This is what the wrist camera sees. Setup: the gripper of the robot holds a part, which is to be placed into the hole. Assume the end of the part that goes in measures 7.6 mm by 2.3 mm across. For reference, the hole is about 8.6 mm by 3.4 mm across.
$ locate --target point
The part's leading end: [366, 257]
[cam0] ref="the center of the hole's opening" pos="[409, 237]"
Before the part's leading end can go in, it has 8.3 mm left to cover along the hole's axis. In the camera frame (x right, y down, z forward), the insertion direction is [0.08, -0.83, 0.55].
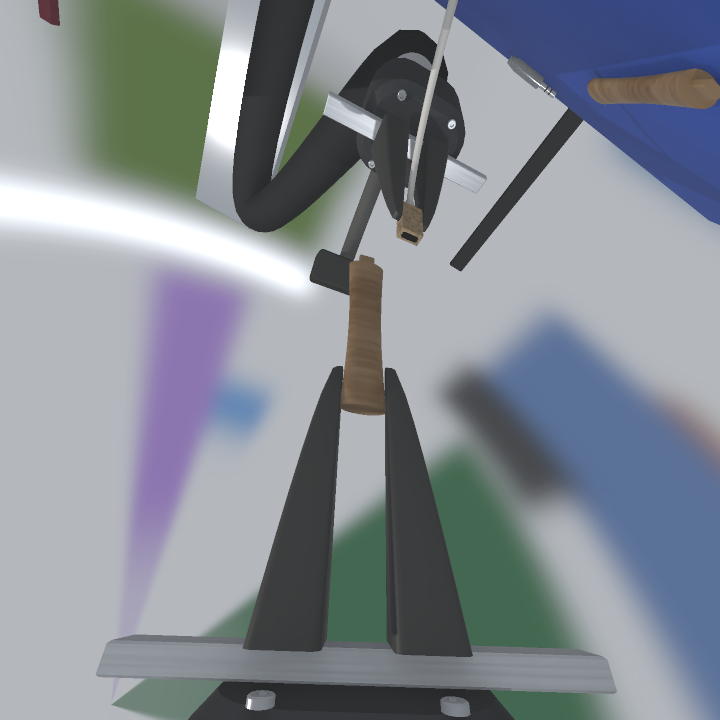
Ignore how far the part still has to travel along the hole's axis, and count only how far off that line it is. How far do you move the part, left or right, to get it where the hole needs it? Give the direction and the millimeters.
20 mm right
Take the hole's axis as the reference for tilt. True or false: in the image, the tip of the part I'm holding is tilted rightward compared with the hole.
False
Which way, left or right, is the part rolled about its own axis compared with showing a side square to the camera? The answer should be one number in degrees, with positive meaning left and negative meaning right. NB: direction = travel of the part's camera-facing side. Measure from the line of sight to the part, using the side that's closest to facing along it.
-17
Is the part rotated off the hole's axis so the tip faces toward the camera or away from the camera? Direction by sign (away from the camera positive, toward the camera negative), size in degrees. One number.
1
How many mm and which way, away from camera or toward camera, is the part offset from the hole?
6 mm away from the camera.
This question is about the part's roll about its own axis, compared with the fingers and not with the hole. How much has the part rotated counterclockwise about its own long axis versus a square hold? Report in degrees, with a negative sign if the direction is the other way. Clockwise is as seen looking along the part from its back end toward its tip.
-16
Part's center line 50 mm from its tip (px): [364, 338]
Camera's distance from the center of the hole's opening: 16.7 cm
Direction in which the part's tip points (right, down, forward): [0.03, -0.82, 0.57]
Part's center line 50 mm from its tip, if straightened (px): [358, 339]
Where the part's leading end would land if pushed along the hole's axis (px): [367, 247]
